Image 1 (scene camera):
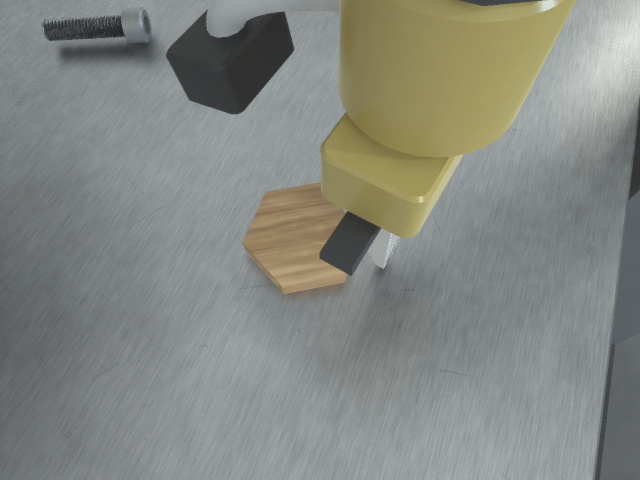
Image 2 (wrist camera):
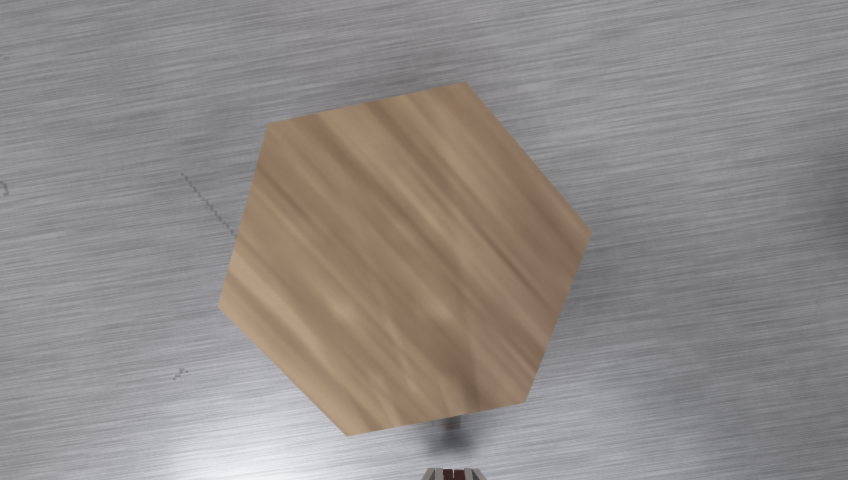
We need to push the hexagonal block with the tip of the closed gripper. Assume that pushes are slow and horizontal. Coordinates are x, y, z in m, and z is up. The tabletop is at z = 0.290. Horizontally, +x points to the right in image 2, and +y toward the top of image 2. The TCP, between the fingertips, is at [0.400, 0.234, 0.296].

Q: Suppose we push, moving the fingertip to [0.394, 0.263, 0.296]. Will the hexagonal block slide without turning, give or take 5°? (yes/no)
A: yes

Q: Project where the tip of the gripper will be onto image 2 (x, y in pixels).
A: [428, 355]

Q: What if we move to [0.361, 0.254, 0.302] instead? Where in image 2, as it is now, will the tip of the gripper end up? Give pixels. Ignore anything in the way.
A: [266, 406]

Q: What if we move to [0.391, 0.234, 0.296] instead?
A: [412, 478]
